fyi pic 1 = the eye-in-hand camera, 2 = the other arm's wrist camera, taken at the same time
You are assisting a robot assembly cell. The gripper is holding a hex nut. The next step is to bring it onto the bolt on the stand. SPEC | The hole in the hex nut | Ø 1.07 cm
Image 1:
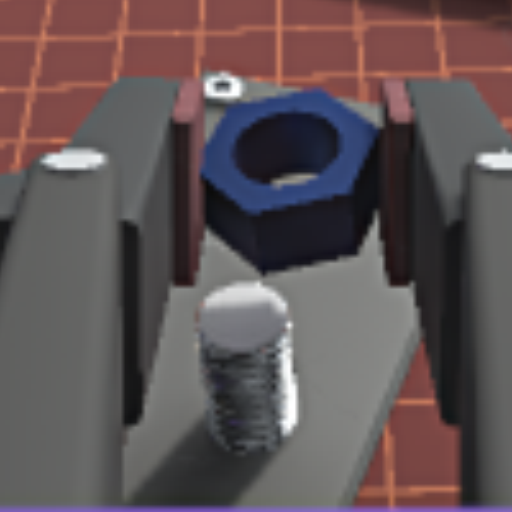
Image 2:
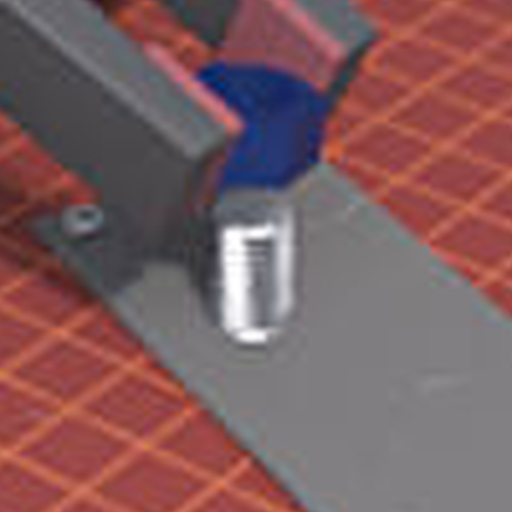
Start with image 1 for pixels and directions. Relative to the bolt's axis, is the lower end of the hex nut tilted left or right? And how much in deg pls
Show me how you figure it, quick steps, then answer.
Lower end at (297, 211)
10 mm back along its center line: (284, 135)
If it were straight, that would be at (293, 134)
The difference has a component of 9.3 px left
At about 10.45 px/mm, that's 9.3 / 10.45 = 0.9 mm
Its back end leans asin(0.9 / 10) = 5° that way, so its lower end points right
Answer: right, 5 degrees
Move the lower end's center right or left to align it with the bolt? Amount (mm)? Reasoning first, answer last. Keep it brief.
Lower end at (297, 211), bolt at (242, 316)
Gap along the axis ≈ 11.4 mm
Pushed straight on, it lands at (302, 291)
Its miss has a component of 61.6 px right
Scale that way ≈ 9.73 px/mm
Offset = 61.6 / 9.73 = 6.3 mm
Answer: left, 6.3 mm
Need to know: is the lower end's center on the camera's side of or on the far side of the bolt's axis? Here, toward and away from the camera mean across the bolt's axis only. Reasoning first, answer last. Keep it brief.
Image 1: lower end at (297, 211), bolt at (242, 316)
Image 2: lower end at (244, 158), bolt at (252, 210)
Let g be the gap along the axis, d the offset away from image 1's camera, and s the offset to the right in image 1
s ≈ 6.3 mm
In image 1 it looks 9.6 mm out along the axis: 0.68 g + 0.73 d - 0.02 s = 9.6
In image 2 it looks 6.1 mm out along the axis: 0.85 g - 0.29 d - 0.44 s = 6.1
Solving: g = 11.4 mm, d = 2.7 mm
Answer: far side
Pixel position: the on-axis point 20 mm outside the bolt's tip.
(229, 169)
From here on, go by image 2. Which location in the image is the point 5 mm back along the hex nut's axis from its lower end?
(247, 120)
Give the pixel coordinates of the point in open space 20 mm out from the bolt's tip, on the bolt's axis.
(256, 66)
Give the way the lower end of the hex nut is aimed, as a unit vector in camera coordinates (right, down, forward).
[-0.09, 0.81, 0.59]
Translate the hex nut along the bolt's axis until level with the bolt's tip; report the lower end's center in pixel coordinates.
(242, 239)
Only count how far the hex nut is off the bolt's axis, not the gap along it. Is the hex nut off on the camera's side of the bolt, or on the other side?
the camera's side
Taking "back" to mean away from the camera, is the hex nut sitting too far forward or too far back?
too far forward
